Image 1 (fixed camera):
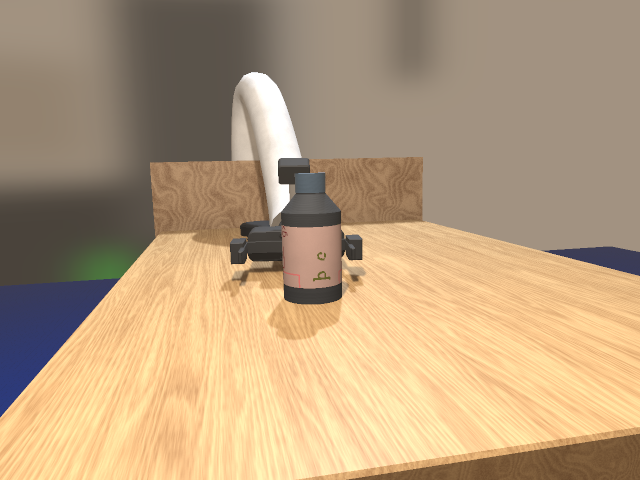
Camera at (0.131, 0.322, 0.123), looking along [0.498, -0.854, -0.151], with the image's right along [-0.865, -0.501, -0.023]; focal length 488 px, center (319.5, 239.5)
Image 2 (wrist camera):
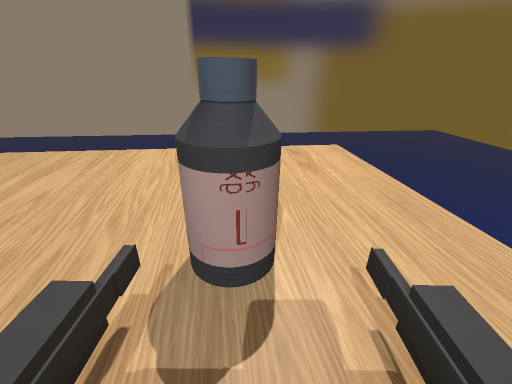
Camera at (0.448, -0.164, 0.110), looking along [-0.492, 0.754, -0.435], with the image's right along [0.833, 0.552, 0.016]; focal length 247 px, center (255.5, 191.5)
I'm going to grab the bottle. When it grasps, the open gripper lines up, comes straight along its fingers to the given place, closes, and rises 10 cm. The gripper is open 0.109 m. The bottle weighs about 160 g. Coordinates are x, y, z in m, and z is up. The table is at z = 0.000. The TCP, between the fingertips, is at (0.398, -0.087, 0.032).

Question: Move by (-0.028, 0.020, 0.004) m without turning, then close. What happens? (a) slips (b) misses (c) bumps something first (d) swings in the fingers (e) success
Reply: e

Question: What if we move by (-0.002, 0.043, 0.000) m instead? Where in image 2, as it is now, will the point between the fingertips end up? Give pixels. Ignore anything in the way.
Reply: (289, 216)

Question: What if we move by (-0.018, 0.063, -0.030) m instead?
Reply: (279, 232)
